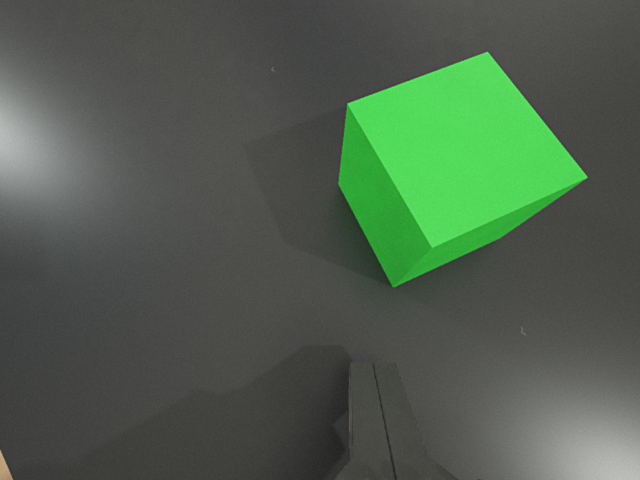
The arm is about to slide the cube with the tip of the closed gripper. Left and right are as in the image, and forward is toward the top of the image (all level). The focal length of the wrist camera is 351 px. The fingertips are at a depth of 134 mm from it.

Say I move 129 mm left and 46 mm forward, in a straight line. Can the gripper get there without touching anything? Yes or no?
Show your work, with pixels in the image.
Path of the gripper's tip: (371, 381) to (61, 265)
Height above the table: 15 mm to 15 mm
Nothing is in the way.
Answer: Yes

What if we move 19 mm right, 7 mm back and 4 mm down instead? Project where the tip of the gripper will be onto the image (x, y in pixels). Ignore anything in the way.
(420, 401)

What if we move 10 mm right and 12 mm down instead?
(392, 380)

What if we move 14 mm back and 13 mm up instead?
(378, 428)

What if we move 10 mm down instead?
(368, 380)
